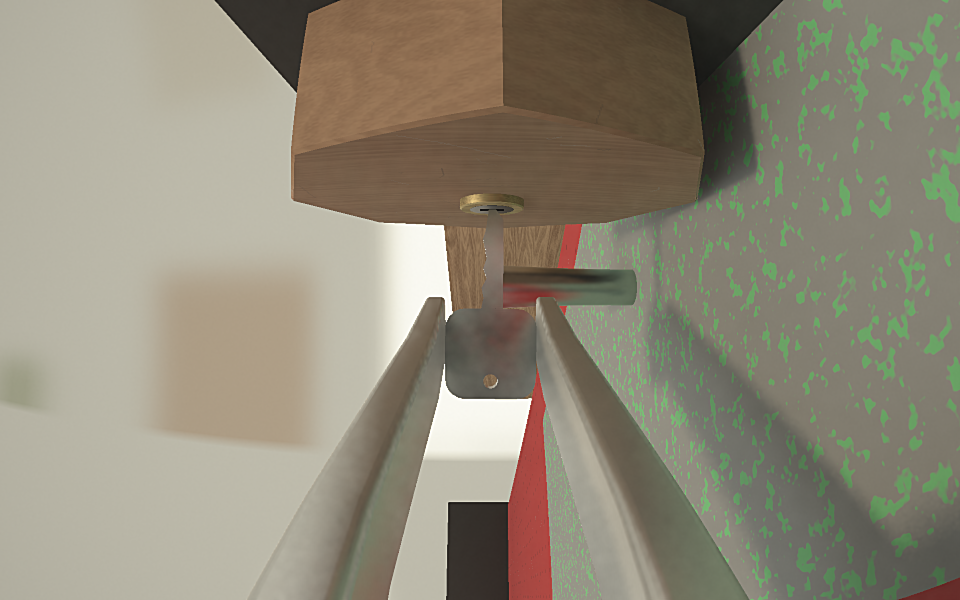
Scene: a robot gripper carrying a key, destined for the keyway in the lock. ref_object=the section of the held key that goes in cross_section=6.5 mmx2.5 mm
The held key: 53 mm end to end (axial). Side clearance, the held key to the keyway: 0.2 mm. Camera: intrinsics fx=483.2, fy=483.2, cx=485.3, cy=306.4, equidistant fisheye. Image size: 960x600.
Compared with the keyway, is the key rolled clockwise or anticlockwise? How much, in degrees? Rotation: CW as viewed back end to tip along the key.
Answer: 0 deg
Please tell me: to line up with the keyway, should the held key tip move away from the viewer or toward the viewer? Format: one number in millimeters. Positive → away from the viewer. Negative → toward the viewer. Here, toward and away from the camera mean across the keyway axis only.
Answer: -0.1
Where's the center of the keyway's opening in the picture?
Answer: (491, 209)
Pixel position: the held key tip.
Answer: (492, 210)
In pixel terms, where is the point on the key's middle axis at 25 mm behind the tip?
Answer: (491, 297)
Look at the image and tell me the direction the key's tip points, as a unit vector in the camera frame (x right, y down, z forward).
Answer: [0.01, -1.00, 0.00]
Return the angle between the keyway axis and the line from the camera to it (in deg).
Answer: 79
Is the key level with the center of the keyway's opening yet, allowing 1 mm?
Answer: yes
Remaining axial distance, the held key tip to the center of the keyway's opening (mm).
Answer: 0.2 mm
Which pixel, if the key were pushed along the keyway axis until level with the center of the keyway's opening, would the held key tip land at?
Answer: (492, 209)
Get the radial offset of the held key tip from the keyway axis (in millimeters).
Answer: 0.1
